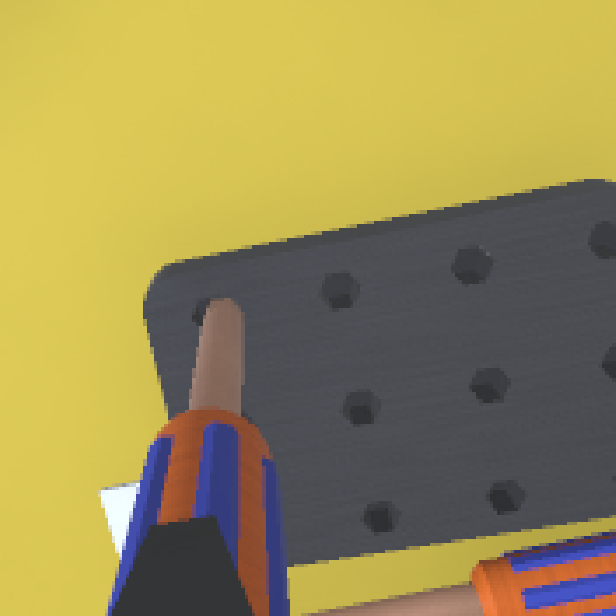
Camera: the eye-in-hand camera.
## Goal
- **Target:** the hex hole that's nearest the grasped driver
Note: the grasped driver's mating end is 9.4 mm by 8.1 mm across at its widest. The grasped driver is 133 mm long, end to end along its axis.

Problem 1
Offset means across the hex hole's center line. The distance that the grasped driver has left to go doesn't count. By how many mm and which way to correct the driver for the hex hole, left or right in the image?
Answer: 2.7 mm left

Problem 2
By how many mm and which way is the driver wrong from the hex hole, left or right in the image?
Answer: 2.7 mm right

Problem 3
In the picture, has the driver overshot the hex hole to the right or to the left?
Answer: It has overshot to the right.
